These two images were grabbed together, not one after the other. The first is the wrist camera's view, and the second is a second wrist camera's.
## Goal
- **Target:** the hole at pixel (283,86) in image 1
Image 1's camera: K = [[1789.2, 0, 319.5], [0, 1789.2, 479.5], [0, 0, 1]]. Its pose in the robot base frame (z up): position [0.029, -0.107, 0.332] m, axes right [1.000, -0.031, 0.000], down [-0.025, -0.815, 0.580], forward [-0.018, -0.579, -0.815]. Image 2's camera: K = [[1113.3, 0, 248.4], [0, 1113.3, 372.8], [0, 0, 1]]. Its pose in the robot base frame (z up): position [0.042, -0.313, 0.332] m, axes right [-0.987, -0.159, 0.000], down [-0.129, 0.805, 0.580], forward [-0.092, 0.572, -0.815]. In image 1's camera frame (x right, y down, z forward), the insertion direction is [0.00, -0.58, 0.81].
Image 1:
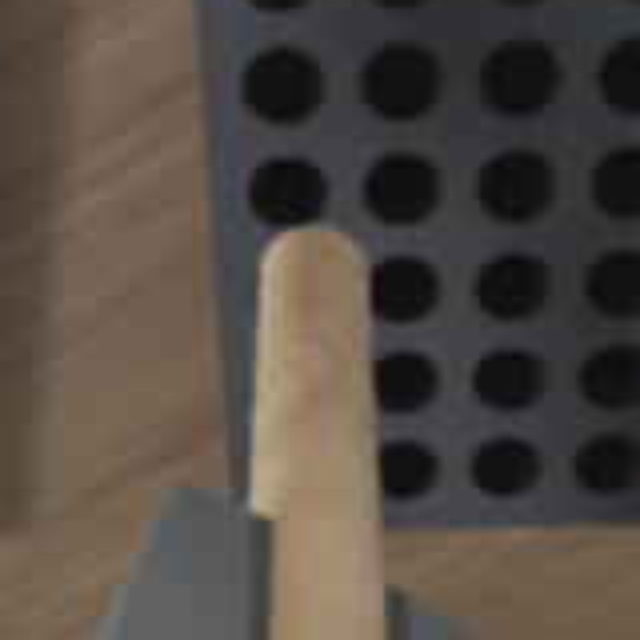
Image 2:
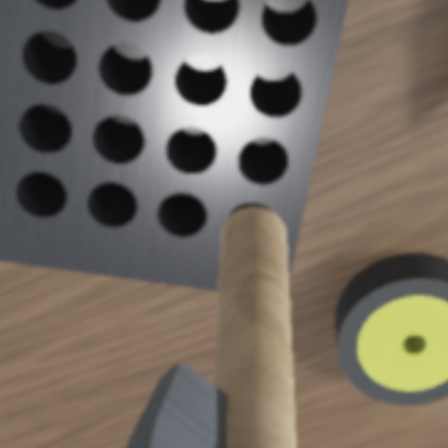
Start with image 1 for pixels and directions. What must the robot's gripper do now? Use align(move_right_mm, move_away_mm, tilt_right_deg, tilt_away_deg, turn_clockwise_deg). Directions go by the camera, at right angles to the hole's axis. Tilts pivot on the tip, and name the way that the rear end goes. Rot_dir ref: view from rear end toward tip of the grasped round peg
align(-4.7, 4.2, 0, 0, 0)
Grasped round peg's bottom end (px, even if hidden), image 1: (314, 269)
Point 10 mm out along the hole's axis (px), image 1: (282, 113)
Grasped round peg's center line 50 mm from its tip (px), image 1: (314, 512)
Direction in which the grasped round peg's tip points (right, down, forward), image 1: [0.00, -0.58, 0.82]
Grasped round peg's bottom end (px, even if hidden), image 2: (253, 233)
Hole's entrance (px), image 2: (275, 92)
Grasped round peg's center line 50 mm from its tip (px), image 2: (253, 386)
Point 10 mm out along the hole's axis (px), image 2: (276, 108)
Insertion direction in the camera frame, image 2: [0.00, -0.58, 0.81]
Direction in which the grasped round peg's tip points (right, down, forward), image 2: [0.00, -0.58, 0.81]
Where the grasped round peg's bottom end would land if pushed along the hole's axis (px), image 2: (252, 105)
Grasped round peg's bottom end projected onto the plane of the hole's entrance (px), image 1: (315, 60)
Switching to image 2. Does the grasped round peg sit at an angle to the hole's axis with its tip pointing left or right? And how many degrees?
0 degrees
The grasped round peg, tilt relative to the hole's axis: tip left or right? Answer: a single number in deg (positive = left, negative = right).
0
